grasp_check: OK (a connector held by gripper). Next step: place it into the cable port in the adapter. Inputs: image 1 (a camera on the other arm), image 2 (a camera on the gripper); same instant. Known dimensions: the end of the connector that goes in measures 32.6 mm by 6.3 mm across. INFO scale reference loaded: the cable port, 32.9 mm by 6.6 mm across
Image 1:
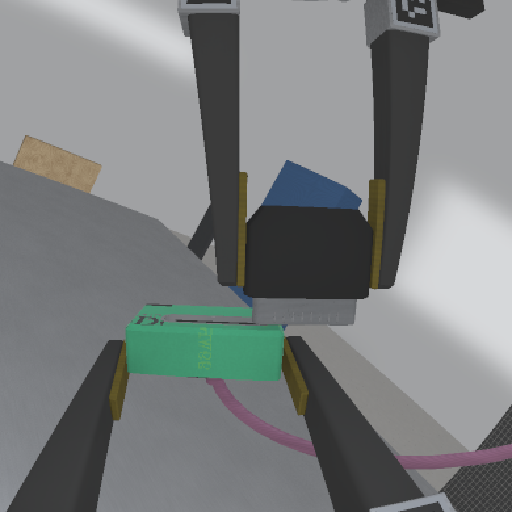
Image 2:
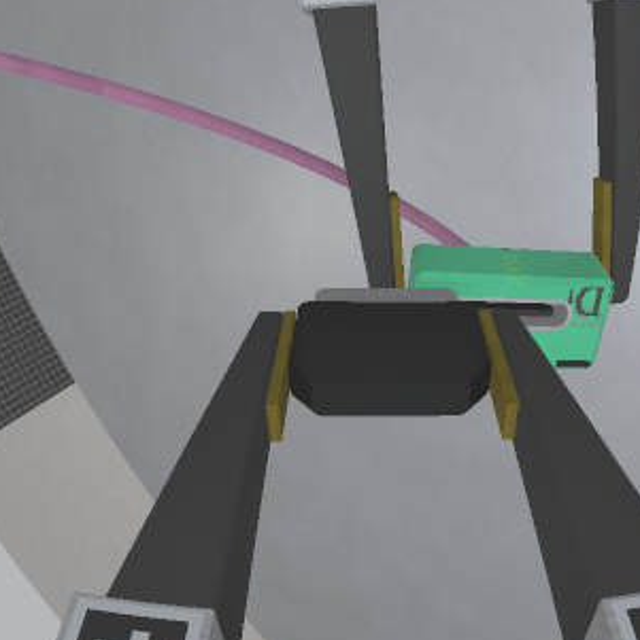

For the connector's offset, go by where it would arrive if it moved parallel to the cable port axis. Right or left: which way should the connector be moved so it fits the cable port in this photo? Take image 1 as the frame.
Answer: left

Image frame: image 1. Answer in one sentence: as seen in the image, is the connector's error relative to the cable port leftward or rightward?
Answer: Its error is rightward.

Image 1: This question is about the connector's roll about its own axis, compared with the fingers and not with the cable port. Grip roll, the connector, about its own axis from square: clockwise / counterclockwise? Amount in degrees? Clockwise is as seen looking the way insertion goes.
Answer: 0°

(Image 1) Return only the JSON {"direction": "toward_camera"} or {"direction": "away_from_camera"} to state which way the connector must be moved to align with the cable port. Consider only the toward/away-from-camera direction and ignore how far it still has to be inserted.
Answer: {"direction": "away_from_camera"}

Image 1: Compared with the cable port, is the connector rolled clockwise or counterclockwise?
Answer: counterclockwise

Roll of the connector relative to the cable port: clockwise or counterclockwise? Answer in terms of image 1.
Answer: counterclockwise
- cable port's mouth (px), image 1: (215, 319)
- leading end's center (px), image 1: (304, 322)
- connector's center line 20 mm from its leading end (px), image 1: (308, 258)
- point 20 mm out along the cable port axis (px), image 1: (216, 257)
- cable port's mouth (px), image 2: (502, 313)
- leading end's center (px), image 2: (386, 299)
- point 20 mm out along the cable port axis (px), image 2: (518, 363)
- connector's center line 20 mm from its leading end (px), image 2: (388, 351)
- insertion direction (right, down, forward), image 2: [-0.04, -0.40, 0.91]
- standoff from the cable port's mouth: 1.2 mm
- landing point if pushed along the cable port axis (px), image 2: (386, 297)
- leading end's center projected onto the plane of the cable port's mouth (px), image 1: (303, 326)
